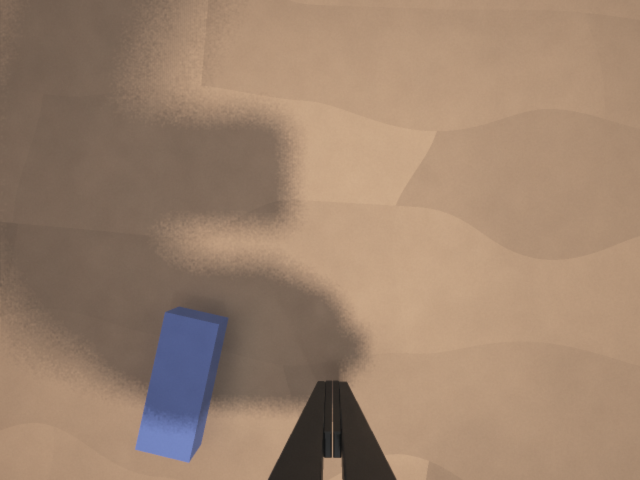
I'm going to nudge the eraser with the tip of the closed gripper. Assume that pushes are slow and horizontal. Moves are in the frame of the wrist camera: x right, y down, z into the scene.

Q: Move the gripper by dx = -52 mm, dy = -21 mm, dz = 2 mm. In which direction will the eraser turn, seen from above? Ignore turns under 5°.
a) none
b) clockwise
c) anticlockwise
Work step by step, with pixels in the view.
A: The push goes from [332, 389] to [199, 334].
In the view, it goes mostly left.
The center of mass is at [183, 380].
The push's line passes above the center of mass.
Pushing left, above the center of mass, turns it counterclockwise.
Answer: c
